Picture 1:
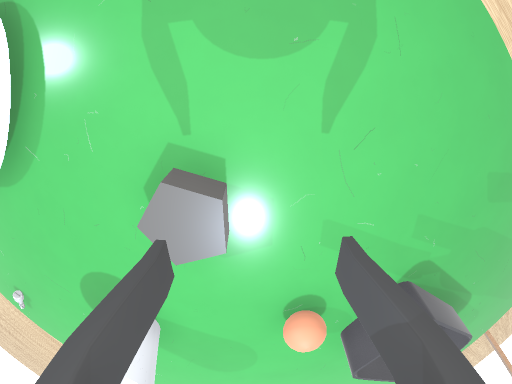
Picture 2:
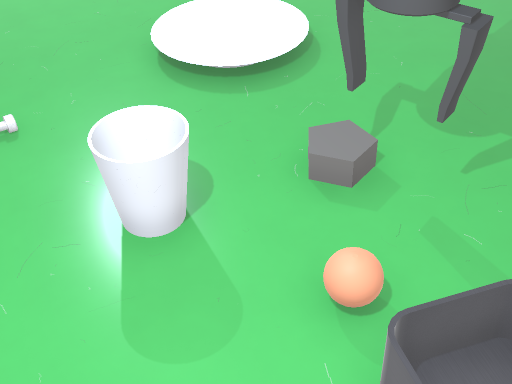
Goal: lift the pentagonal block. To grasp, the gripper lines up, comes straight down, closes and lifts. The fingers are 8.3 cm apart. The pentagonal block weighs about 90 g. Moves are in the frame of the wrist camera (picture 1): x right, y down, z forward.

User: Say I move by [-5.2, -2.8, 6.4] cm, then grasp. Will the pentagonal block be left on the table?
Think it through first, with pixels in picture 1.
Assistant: Open fingertips: [133, 198] and [239, 196]
Their height above the table: 1.6 cm
Way in: clear.
The fingers overlap it by 1.5 cm from their tips.
Width at the pads: 6.2 cm
Once gripped, the pads press on it about 20° from head-on.
Weight: about 90 g
Center of mass: [187, 217], 1.7 cm horizontally from the middle of where it's gripped
The pads can hold that.
Answer: No

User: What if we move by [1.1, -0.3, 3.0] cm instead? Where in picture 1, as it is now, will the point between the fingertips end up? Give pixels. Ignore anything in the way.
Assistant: [272, 241]

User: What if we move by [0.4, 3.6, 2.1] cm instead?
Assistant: [261, 308]

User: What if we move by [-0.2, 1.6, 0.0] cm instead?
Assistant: [249, 291]
